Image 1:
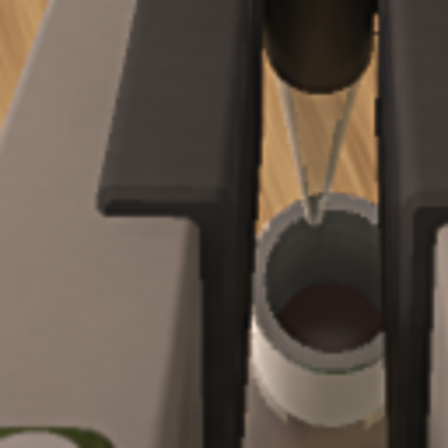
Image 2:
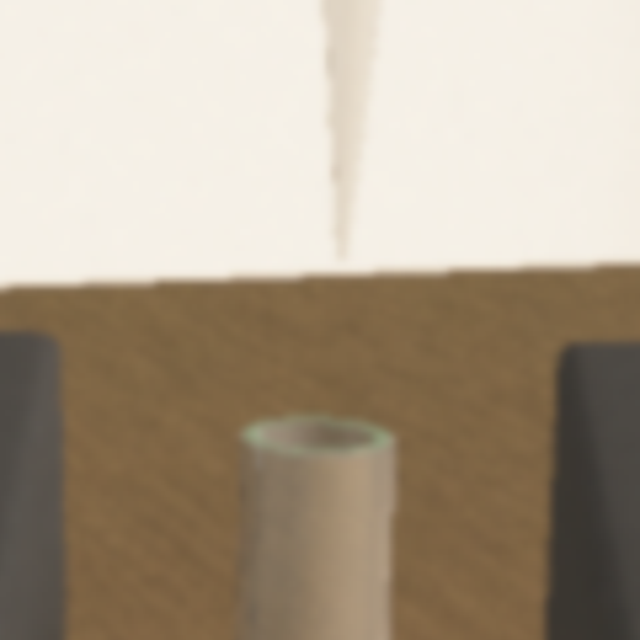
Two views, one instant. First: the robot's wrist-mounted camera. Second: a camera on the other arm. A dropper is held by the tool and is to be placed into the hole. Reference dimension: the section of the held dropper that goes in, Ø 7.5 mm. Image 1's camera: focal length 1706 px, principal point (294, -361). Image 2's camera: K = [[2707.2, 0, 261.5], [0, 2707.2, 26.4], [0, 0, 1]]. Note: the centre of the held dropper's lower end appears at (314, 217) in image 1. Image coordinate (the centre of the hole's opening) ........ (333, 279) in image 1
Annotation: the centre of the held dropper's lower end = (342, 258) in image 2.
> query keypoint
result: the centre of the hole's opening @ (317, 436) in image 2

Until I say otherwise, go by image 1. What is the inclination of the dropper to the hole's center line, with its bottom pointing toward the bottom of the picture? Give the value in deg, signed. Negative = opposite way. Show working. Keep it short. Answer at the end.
Bottom at (314, 217)
30 mm back along its center line: (318, 76)
If it were straight, that would be at (314, 120)
The difference has a component of 44.9 px toward the top of the picture
At about 12.63 px/mm, that's 44.9 / 12.63 = 3.6 mm
Its tail end leans asin(3.6 / 30) = 7° that way, so its bottom points toward the bottom of the picture
Answer: 7
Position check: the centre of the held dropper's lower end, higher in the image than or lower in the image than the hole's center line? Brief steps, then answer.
Bottom at (314, 217), hole at (333, 279)
Gap along the axis ≈ 21.6 mm
Pushed straight in, it lands at (314, 269)
Its miss has a component of 10.5 px toward the top of the picture
Scale that way ≈ 10.13 px/mm
Offset = 10.5 / 10.13 = 1.0 mm
Answer: Higher
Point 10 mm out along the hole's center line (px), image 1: (334, 257)
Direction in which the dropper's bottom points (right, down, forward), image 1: [0.00, 0.63, 0.77]
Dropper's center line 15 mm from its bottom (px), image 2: (347, 134)
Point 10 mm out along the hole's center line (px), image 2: (320, 353)
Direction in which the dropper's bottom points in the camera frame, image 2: [-0.03, 0.98, 0.21]
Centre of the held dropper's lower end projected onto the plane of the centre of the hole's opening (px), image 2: (335, 438)
